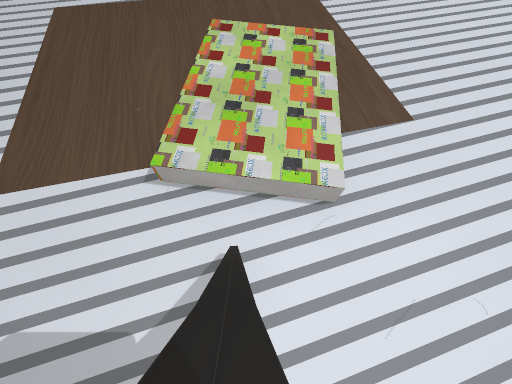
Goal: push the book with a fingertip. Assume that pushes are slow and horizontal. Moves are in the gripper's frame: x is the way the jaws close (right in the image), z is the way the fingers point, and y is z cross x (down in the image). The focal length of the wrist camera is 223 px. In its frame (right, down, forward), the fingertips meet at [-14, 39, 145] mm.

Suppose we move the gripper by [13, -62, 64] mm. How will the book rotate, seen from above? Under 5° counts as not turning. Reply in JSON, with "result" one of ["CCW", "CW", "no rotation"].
{"result": "no rotation"}

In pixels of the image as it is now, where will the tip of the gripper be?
[253, 144]

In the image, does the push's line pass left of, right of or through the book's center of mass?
Through it
